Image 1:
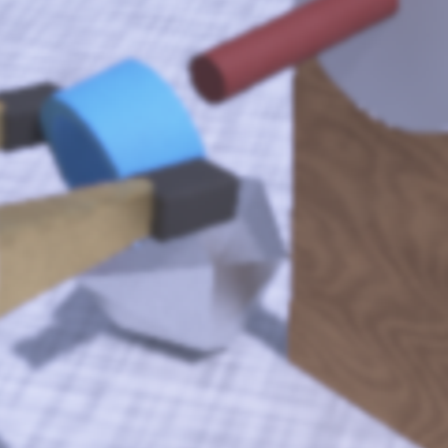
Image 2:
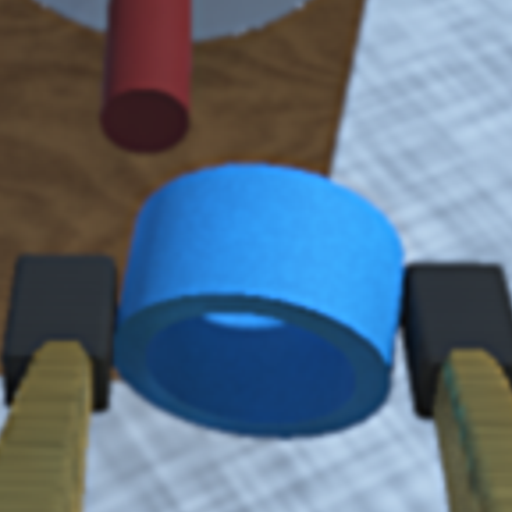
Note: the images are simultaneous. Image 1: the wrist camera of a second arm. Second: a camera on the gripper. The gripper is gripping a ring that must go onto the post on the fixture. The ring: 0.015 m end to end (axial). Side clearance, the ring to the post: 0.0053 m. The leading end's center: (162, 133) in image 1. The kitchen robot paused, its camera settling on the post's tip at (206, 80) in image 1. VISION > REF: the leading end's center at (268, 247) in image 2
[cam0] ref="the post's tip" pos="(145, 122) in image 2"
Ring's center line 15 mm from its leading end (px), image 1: (88, 173)
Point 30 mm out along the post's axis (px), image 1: (81, 141)
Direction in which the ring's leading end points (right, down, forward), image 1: [0.82, -0.45, 0.35]
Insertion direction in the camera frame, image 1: [0.76, -0.38, 0.53]
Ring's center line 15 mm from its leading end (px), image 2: (250, 369)
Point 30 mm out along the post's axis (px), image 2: (137, 320)
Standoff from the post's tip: 22.8 mm
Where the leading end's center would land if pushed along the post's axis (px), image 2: (263, 100)
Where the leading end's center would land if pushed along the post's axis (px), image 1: (257, 85)
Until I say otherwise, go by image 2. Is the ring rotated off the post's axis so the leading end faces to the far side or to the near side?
Near side
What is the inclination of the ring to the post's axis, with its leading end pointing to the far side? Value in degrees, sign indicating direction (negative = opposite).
-7.6
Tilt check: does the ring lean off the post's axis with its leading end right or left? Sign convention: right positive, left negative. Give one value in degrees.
8.3
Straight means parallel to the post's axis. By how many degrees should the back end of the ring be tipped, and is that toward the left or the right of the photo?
8.3°, toward the right.
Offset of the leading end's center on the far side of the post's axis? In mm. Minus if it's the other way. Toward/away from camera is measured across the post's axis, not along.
-3.3
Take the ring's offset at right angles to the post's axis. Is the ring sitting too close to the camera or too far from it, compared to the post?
Too close
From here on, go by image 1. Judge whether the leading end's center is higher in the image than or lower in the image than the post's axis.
Lower
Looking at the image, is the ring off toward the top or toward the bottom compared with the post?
It's off toward the bottom of the image.
